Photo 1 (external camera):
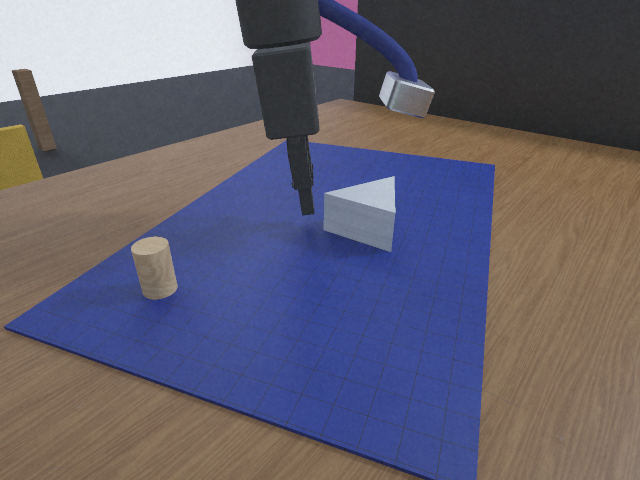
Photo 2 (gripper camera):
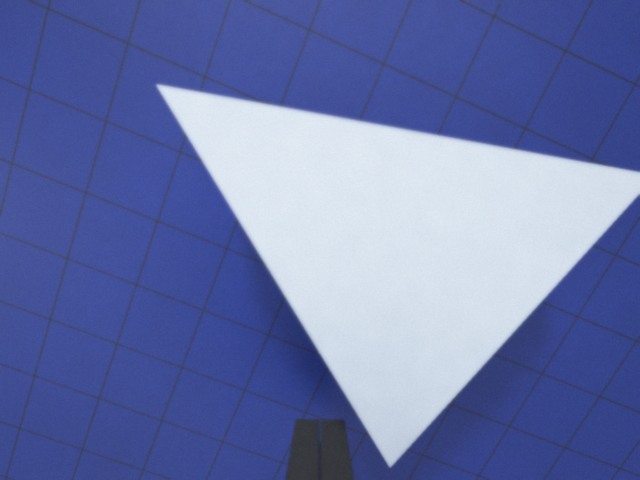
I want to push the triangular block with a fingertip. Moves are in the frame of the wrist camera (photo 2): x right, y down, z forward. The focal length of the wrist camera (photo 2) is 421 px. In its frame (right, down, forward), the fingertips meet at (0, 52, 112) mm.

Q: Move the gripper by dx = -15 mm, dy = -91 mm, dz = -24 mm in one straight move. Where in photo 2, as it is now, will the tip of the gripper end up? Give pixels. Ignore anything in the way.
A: (246, 52)

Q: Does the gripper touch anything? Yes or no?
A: Yes

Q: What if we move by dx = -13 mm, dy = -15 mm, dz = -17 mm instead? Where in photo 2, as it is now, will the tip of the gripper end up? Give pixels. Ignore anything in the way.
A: (262, 406)
